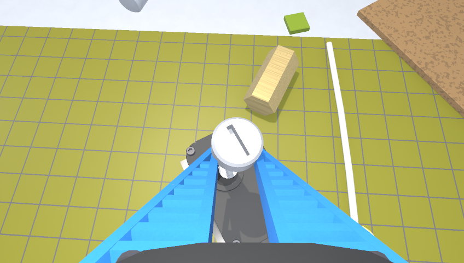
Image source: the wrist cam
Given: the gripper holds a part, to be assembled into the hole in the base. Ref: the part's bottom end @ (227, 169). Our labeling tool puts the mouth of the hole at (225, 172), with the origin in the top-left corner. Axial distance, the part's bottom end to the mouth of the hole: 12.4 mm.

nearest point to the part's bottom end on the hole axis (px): (224, 167)
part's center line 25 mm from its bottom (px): (231, 159)
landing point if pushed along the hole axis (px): (228, 174)

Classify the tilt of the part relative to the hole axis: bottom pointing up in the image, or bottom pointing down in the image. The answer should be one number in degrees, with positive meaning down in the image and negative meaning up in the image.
-3

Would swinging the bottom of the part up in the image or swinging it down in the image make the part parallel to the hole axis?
down
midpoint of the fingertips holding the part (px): (236, 152)
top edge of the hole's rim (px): (225, 162)

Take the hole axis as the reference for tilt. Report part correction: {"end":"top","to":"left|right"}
{"end":"top","to":"left"}
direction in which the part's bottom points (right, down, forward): [-0.09, 0.34, 0.94]
